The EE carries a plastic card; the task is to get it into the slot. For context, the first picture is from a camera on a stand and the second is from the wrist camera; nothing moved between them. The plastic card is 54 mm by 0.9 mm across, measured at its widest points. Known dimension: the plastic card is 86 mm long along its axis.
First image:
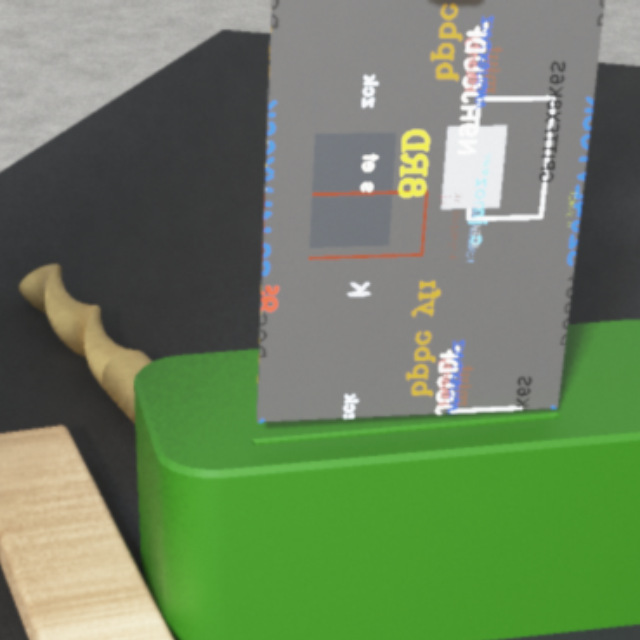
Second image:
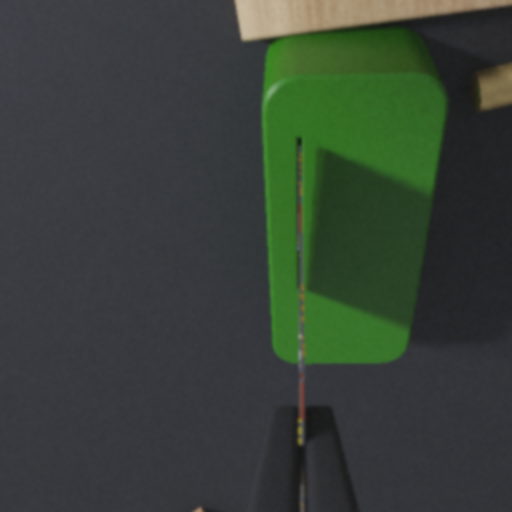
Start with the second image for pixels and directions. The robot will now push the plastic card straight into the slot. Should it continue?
Not yet. Tilt the plastic card's tail end 2 degrees nearer to the camera, pivoting on its leading end. Then slide it straight in.
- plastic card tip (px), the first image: (409,414)
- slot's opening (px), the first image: (408,428)
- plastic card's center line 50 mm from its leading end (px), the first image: (430,134)
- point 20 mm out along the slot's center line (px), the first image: (412,322)
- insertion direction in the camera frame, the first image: [0.00, 0.88, 0.47]
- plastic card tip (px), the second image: (300,225)
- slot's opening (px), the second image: (300,220)
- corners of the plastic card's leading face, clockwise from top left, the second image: (298,149), (301,149), (301,287), (299,287)
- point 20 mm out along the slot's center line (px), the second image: (300,258)
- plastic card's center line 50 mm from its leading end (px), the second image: (301,340)
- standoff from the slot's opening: 2.6 mm
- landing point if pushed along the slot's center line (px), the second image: (300,220)
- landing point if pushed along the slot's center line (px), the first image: (408,428)
